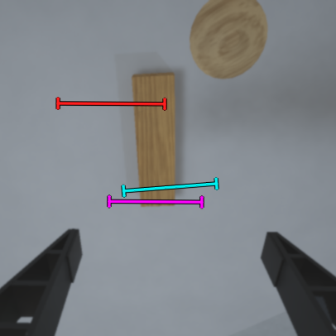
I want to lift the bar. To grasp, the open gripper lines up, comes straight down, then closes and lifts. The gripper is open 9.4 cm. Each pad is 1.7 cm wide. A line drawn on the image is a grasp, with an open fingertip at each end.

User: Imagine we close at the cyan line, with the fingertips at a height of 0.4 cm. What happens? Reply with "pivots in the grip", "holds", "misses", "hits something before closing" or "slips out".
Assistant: holds
